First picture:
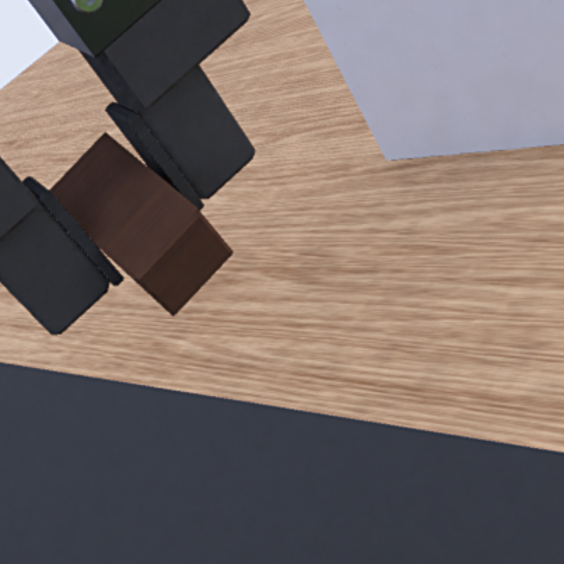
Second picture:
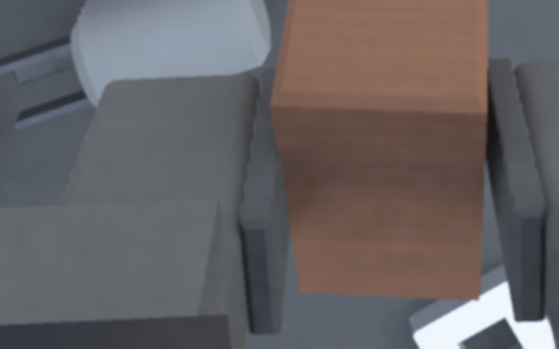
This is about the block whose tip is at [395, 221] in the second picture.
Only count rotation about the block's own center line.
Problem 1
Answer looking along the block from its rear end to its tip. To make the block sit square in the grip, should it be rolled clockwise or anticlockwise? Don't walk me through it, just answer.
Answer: anticlockwise
